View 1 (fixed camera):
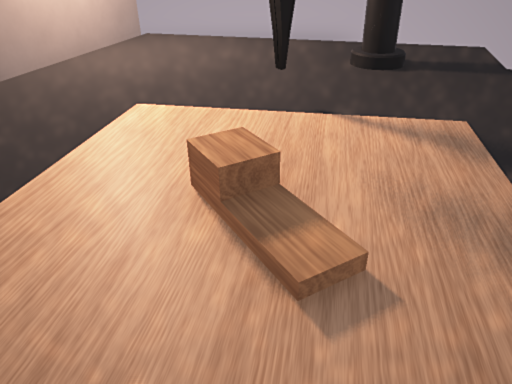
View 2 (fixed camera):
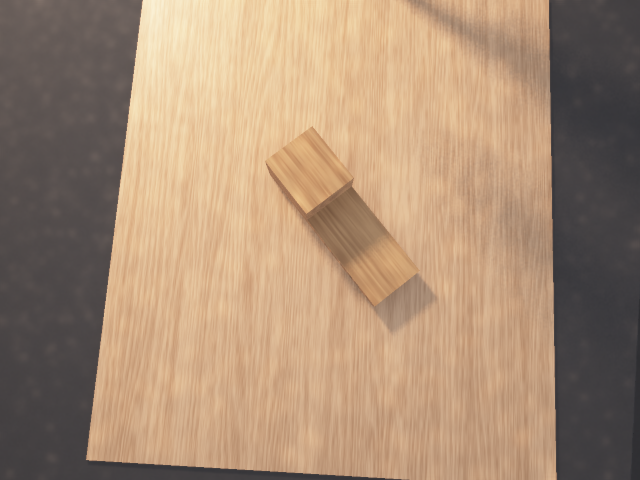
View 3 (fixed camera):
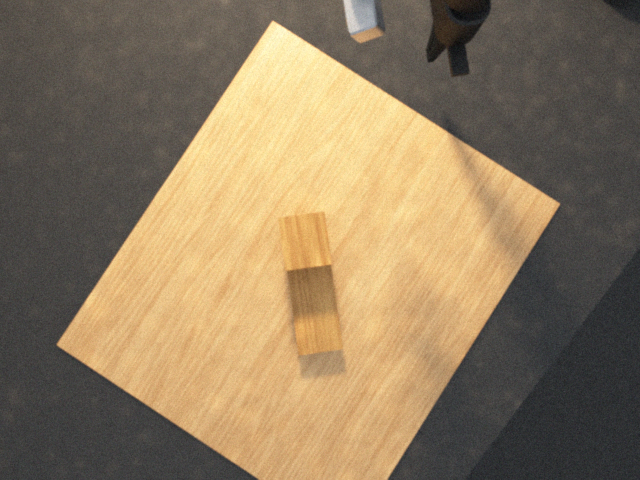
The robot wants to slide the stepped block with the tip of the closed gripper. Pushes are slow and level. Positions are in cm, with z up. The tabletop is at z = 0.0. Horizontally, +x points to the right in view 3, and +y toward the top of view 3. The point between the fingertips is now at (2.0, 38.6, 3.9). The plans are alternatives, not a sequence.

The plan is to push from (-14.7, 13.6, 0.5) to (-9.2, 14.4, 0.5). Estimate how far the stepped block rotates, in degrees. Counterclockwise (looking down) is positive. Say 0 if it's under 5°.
31

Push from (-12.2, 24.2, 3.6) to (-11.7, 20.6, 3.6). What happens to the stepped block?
It slides along with almost no turn.

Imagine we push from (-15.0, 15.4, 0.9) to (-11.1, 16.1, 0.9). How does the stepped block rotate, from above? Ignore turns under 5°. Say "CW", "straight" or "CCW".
straight

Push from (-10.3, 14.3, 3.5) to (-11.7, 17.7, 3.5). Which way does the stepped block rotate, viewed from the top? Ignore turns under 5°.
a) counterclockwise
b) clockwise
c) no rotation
c

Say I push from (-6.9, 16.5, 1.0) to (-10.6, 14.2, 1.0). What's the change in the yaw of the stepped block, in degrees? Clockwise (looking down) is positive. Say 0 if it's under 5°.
20

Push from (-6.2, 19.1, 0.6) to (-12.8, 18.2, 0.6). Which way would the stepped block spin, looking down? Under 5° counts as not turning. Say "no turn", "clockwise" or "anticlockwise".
anticlockwise

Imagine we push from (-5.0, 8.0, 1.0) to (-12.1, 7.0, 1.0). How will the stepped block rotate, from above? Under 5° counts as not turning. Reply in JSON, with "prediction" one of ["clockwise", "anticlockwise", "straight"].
{"prediction": "clockwise"}

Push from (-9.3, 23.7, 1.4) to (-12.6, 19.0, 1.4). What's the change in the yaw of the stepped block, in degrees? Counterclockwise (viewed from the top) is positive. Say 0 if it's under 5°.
12

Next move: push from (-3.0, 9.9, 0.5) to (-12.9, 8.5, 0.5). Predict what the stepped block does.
It slides, and turns clockwise by about 30° (seen from above).
